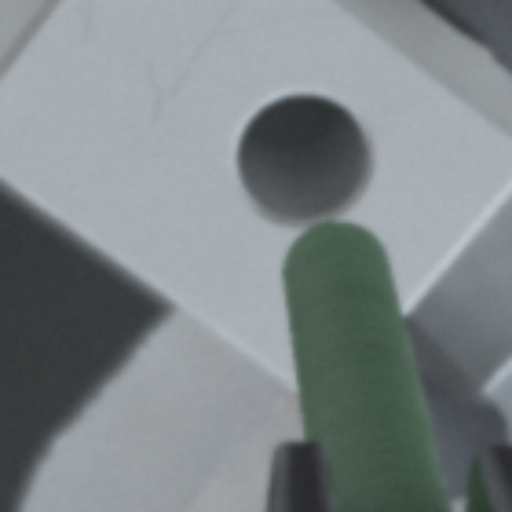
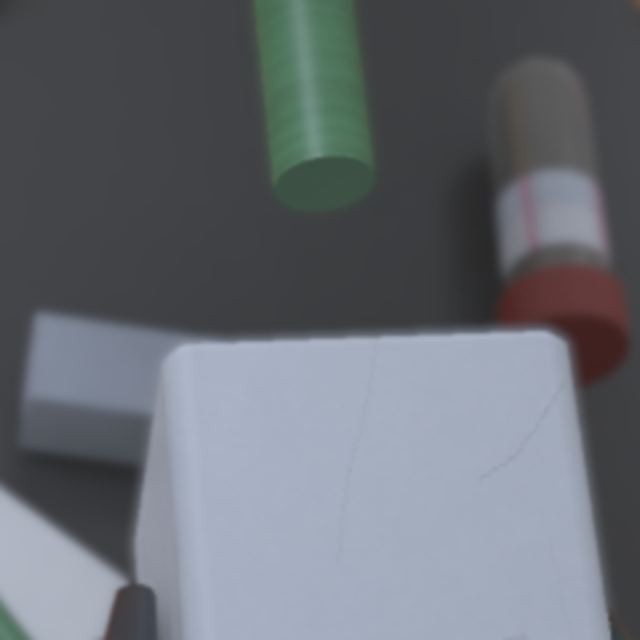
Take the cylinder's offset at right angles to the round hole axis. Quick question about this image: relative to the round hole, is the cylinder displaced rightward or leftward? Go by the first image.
It's displaced rightward.

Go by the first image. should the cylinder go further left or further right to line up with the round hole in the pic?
further left

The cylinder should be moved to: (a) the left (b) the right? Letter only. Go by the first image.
a

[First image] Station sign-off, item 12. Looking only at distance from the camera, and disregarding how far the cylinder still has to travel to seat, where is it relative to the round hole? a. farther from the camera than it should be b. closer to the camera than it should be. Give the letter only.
a
